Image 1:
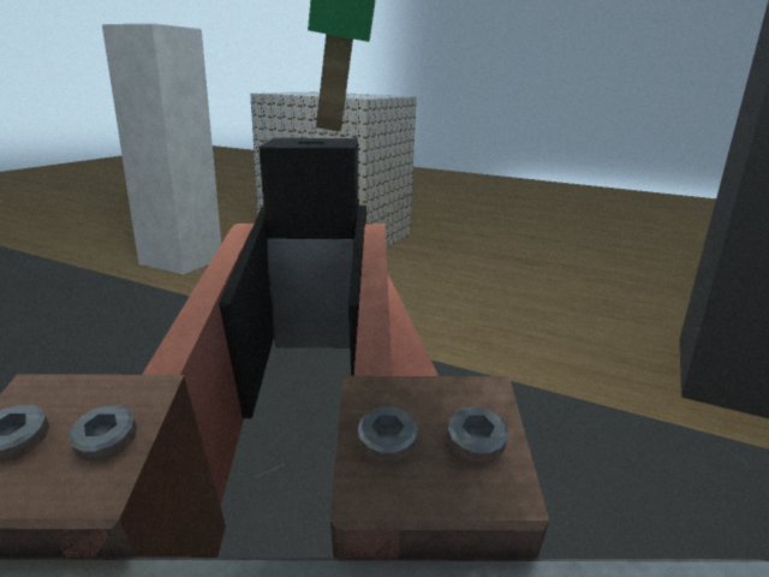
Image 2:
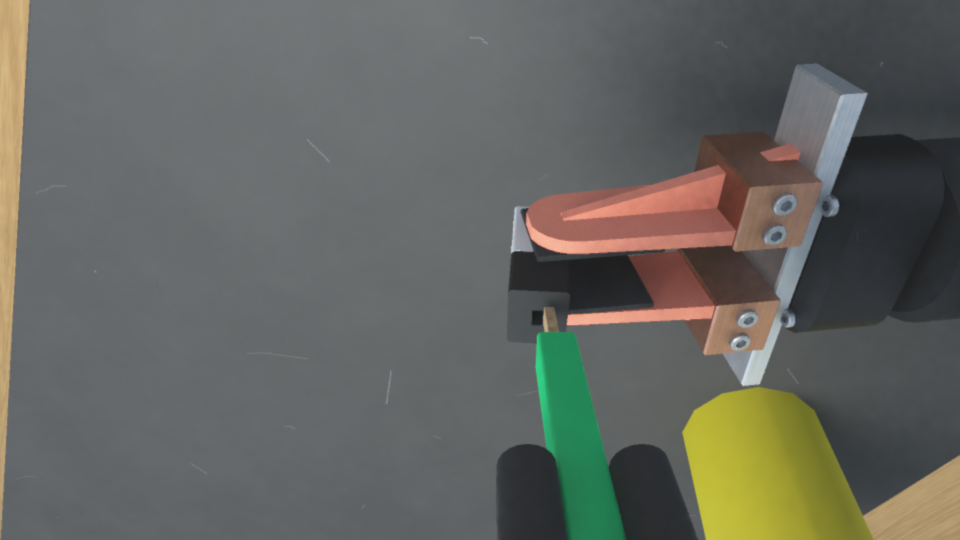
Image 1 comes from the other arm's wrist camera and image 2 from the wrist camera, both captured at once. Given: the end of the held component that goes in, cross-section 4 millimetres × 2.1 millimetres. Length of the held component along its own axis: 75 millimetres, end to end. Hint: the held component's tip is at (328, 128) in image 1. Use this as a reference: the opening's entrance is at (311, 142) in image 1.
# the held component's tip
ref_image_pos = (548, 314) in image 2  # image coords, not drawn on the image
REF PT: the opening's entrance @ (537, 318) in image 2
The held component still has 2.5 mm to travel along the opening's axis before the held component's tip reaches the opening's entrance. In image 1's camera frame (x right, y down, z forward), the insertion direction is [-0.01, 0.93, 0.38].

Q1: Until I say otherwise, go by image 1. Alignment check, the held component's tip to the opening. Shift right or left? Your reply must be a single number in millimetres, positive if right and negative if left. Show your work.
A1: Leading end at (328, 128), opening at (311, 142)
Gap along the axis ≈ 2.5 mm
Pushed straight in, it lands at (329, 144)
Its miss has a component of 17.8 px right
Scale that way ≈ 6.05 px/mm
Offset = 17.8 / 6.05 = 2.9 mm
Answer: -2.9

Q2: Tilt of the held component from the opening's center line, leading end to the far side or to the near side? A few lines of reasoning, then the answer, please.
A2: If it were straight, the held component would be seen about 85° from end-on
It's seen about 79° from end-on
Its back end leans 85 - 79 = 6° to the near side, so its leading end points to the far side
Answer: Far side

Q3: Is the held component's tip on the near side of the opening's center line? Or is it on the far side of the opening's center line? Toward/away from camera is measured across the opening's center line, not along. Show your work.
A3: Image 1: leading end at (328, 128), opening at (311, 142)
Image 2: leading end at (548, 314), opening at (537, 318)
Let g be the gap along the axis, d the offset away from image 1's camera, and s the offset to the right in image 1
s ≈ 2.9 mm
In image 1 it looks 2.1 mm out along the axis: 0.99 g + 0.12 d = 2.1
In image 2 it looks 2.4 mm across the axis (right is positive): -1.0 d - 0.08 s = 2.4
Solving: g = 2.4 mm, d = -2.6 mm
Answer: Near side

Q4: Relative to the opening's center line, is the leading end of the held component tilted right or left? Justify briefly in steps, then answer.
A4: Leading end at (328, 128)
10 mm back along its center line: (336, 63)
If it were straight, that would be at (326, 61)
The difference has a component of 9.7 px right
At about 6.48 px/mm, that's 9.7 / 6.48 = 1.5 mm
Its back end leans asin(1.5 / 10) = 9° that way, so its leading end points left
Answer: Left
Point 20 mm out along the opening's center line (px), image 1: (305, 9)
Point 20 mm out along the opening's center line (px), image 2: (536, 384)
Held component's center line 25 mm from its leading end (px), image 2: (562, 386)
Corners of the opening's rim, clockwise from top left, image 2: (532, 310), (543, 310), (542, 325), (531, 325)
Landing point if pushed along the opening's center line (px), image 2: (548, 307)
